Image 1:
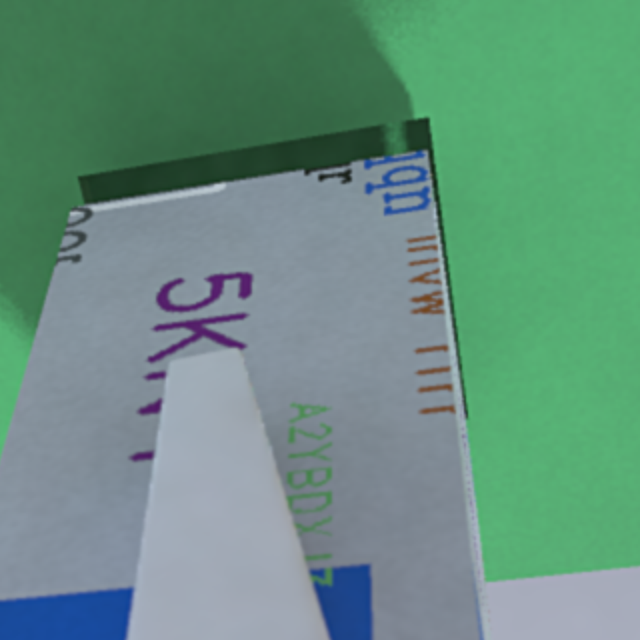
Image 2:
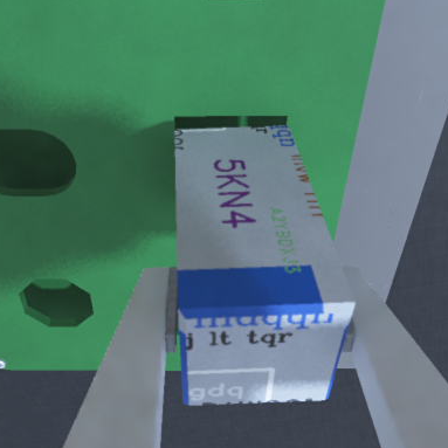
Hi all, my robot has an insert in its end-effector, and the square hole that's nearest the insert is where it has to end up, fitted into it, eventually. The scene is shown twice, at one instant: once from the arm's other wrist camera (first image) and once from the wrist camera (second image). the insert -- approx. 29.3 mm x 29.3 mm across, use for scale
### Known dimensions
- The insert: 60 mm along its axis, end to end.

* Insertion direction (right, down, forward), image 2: [0.01, -0.59, 0.81]
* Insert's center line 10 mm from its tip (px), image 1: [273, 387]
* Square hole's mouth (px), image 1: [278, 300]
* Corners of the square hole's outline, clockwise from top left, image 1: [77, 176], [429, 116], [468, 418], [148, 459]
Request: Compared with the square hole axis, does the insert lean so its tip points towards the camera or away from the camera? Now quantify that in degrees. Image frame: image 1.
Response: 3° towards
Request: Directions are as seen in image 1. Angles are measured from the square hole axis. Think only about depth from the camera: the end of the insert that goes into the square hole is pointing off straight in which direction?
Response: Toward the camera
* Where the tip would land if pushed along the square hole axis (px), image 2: [228, 163]
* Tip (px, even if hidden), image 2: [229, 171]
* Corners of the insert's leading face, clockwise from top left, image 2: [179, 130], [282, 127], [273, 207], [182, 210]
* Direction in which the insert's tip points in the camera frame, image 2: [-0.03, -0.61, 0.79]
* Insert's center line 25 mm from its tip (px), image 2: [239, 232]
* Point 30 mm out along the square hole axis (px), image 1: [275, 498]
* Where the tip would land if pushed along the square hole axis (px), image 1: [277, 301]
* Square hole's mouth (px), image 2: [228, 163]
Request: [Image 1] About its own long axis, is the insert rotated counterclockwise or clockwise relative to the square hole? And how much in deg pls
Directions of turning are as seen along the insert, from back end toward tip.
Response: 1° counterclockwise
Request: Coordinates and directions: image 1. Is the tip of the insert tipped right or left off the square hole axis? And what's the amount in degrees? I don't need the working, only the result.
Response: 1° right
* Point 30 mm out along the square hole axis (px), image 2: [235, 233]
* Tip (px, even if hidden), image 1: [276, 322]
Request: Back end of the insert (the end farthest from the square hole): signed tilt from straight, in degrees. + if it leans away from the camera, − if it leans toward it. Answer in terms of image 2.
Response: 2°
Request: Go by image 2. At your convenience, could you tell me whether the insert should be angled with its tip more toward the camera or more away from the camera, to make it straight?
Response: Away
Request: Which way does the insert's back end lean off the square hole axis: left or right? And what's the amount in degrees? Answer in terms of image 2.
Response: 2° right
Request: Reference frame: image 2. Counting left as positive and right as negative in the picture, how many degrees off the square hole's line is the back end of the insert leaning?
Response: -2°
